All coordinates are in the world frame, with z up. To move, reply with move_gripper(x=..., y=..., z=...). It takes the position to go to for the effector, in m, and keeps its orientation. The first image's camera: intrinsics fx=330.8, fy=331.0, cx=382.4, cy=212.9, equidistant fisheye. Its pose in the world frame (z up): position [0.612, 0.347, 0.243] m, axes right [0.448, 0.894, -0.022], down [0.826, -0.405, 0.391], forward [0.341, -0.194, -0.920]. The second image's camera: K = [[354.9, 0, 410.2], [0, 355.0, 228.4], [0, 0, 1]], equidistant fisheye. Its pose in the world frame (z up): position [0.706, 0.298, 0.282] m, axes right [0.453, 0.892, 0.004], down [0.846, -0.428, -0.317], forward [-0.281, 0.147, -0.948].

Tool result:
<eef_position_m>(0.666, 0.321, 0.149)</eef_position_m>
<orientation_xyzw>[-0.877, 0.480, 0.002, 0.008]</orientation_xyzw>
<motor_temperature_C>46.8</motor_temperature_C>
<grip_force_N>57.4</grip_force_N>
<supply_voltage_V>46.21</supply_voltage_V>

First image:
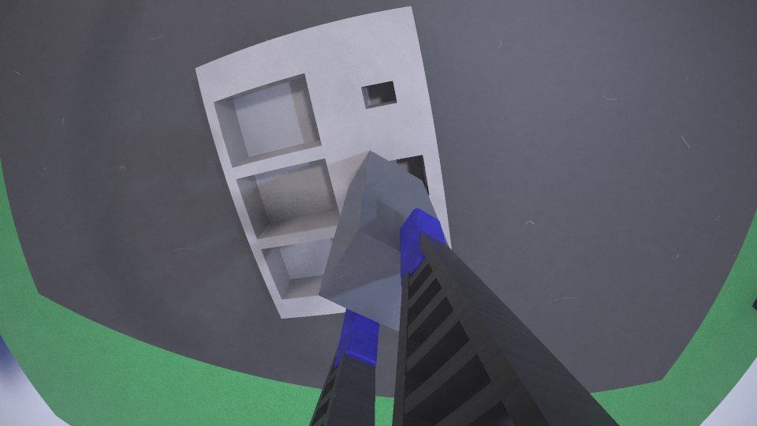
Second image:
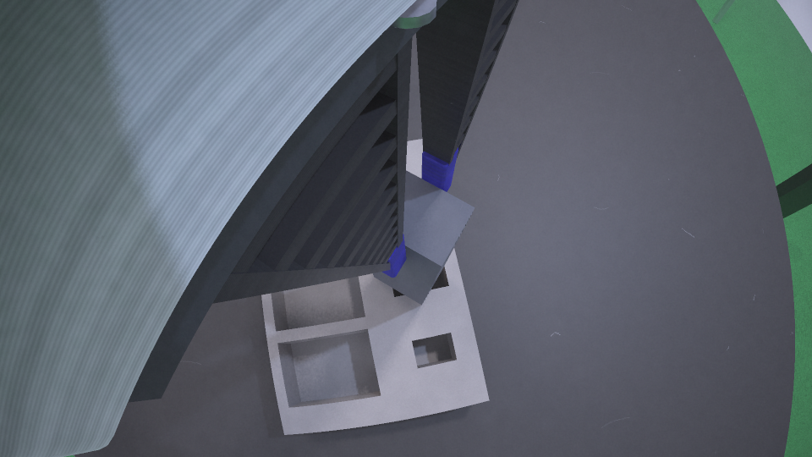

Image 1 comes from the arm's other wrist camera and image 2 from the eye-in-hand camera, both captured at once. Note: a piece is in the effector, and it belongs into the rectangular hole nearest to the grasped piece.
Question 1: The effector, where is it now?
(0.666, 0.321, 0.149)
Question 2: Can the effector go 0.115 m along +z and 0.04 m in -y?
move_gripper(x=0.666, y=0.281, z=0.264)
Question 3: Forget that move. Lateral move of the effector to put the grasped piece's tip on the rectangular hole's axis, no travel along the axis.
move_gripper(x=0.668, y=0.327, z=0.149)
